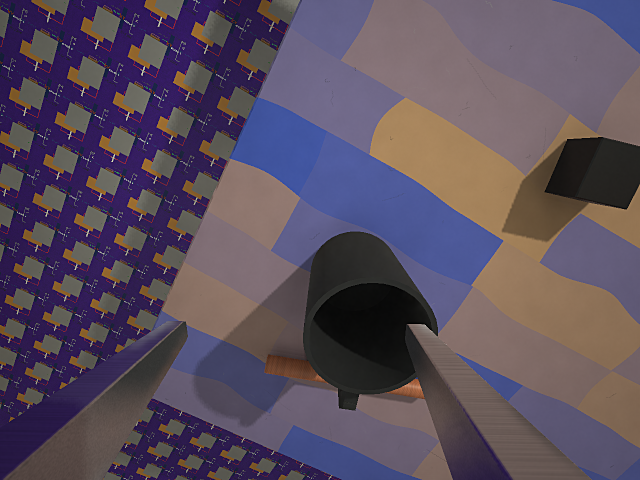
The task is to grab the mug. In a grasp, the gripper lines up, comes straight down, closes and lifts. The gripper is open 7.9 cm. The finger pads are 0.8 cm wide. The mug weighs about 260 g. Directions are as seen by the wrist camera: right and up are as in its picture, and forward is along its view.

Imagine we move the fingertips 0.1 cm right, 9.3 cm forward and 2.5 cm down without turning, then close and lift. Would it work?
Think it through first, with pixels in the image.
Open fingertips: (249, 324) and (366, 325)
Their height above the table: 8.6 cm
Way in: clear.
The fingers overlap it by 1.8 cm from their tips.
Width at the pads: 0.4 cm
Once gripped, the pads press on it head-on.
Weight: about 260 g
Center of mass: (357, 301), 3.8 cm horizontally from the middle of where it's gripped
The pads can hold that.
Answer: Yes.

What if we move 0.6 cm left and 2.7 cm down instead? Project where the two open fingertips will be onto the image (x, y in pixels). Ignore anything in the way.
(171, 402) and (389, 405)

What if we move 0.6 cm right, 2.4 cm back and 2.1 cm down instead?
(169, 429) and (450, 434)
